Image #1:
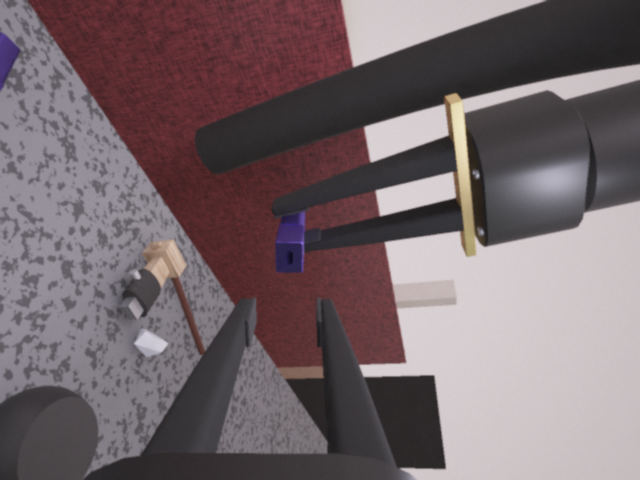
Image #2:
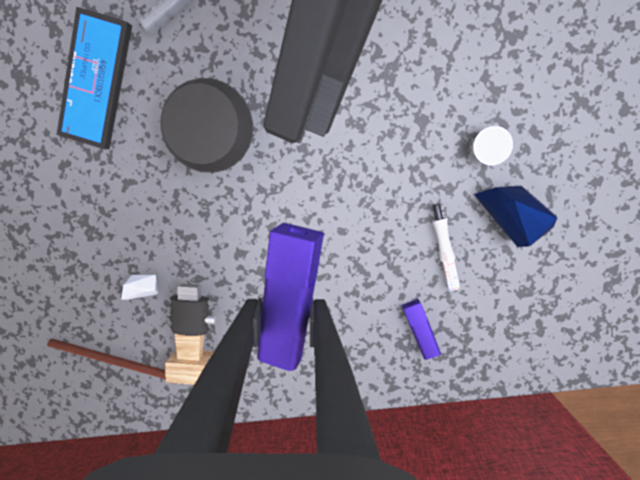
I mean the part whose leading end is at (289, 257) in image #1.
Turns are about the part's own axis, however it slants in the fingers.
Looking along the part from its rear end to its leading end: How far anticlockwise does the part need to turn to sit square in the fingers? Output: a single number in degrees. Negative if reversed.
-18.3

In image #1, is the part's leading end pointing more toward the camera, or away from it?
toward
